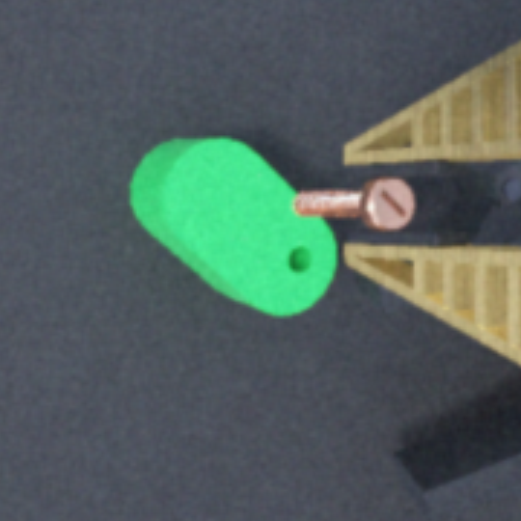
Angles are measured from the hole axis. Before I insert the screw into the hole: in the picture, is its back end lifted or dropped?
Lifted
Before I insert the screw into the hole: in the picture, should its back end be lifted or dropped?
Dropped
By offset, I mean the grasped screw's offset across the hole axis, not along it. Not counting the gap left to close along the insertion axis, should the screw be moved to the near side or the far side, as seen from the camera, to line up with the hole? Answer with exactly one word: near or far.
far
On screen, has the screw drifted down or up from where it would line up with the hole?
Up
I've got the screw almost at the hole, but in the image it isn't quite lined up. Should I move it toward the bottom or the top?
bottom
